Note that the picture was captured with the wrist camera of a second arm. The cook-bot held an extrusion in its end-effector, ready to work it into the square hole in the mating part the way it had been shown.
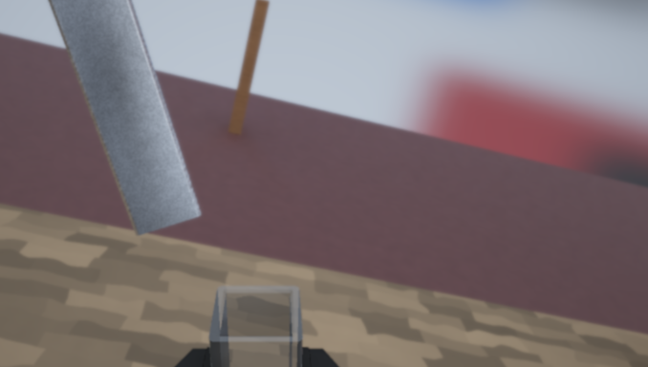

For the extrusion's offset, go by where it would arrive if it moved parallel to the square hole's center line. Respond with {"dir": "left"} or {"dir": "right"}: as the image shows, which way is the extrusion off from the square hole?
{"dir": "left"}
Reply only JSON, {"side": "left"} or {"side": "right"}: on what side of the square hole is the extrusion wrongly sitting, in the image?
{"side": "left"}
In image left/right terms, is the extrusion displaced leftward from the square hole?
Yes
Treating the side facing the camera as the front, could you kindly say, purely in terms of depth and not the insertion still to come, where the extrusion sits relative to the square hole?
Behind it
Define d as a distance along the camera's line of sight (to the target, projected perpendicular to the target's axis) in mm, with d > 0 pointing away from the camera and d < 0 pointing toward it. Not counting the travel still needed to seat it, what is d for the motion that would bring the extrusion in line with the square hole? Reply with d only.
-3
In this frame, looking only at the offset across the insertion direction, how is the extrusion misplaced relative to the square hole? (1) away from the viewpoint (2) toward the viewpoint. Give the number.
1
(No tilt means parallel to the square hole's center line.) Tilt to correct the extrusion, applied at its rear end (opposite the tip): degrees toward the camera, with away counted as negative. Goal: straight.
11°
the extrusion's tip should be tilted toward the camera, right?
no
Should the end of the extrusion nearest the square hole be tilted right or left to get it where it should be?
left
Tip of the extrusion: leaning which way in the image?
Right
